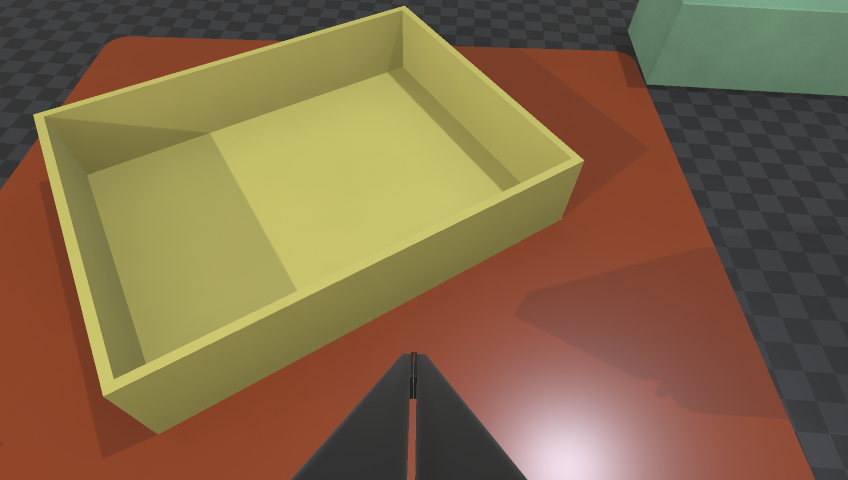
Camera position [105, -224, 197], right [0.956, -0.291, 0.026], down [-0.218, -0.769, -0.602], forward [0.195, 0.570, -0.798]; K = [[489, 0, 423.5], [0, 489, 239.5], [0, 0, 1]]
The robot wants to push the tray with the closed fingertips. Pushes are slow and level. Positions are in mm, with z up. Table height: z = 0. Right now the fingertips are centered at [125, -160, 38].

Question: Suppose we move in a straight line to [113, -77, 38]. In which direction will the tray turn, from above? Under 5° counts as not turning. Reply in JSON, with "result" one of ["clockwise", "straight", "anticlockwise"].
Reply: {"result": "straight"}

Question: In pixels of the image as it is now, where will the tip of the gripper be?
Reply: [334, 195]

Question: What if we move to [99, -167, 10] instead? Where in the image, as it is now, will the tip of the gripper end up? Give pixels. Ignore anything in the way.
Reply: [350, 430]

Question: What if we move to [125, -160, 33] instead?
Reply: [413, 368]

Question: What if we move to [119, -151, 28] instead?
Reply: [391, 355]
